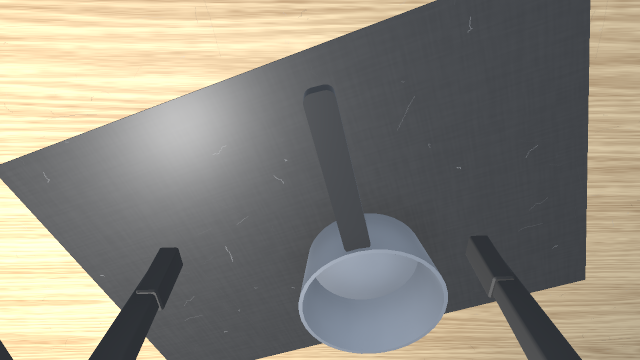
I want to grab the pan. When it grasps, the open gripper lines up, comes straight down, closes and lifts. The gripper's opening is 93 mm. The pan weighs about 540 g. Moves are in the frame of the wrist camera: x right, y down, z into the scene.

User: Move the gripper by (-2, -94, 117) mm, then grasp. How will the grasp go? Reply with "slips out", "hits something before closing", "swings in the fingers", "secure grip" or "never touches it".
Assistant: never touches it

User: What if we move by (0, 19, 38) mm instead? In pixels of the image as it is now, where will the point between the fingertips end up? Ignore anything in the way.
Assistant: (322, 278)

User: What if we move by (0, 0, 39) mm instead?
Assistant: (322, 233)

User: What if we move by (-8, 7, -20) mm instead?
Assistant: (296, 289)

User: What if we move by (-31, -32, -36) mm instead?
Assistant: (187, 138)
